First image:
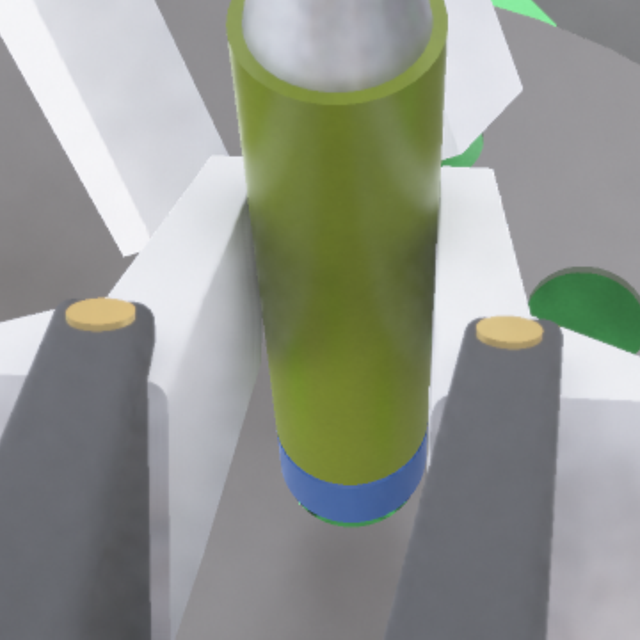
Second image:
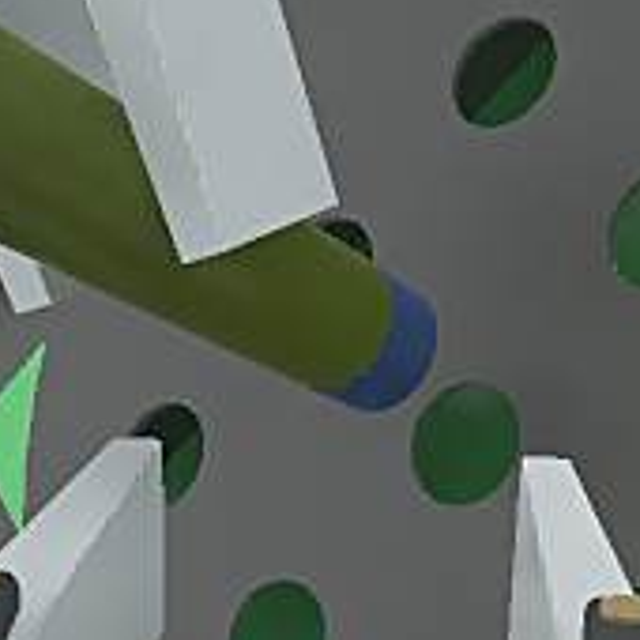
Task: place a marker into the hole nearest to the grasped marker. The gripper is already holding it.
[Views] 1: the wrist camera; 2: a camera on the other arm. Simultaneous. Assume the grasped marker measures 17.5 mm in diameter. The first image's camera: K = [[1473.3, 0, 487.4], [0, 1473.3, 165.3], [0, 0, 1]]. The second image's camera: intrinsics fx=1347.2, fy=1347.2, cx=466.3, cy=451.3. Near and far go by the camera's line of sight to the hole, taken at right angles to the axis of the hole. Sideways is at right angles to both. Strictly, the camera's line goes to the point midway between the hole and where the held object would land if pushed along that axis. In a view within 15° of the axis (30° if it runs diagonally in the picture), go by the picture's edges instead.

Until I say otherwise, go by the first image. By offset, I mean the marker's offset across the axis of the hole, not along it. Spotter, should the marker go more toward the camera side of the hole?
No
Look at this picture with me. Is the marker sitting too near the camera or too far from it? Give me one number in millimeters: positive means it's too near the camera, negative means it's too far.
+8 mm
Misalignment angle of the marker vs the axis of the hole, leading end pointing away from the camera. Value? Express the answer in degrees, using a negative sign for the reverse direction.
-0.1
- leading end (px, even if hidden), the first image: (353, 458)
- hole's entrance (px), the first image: (353, 464)
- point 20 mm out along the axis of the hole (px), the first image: (351, 392)
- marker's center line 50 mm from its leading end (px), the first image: (345, 219)
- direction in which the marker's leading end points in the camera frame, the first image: [-0.06, 0.61, 0.79]
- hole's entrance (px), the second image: (463, 443)
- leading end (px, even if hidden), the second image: (384, 349)
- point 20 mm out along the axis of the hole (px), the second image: (382, 403)
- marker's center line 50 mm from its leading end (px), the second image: (101, 194)
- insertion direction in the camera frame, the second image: [0.51, 0.25, 0.82]
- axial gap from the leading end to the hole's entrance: 18 mm
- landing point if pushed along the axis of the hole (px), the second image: (457, 389)
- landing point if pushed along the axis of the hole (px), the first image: (355, 520)
